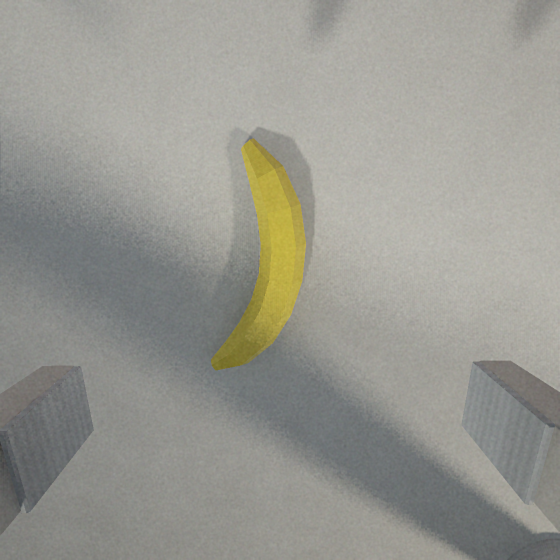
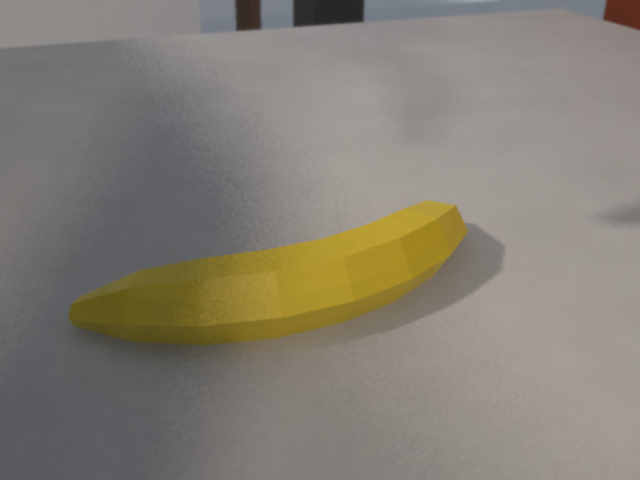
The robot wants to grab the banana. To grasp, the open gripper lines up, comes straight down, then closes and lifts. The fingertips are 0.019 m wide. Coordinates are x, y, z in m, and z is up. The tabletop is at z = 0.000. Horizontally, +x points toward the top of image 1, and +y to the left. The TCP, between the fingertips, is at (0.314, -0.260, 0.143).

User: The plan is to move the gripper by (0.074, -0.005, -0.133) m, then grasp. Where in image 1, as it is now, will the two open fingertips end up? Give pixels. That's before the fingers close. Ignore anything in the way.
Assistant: (204, 157) and (364, 156)

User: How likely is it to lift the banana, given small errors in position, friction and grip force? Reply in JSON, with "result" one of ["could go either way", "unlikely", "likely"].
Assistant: {"result": "could go either way"}
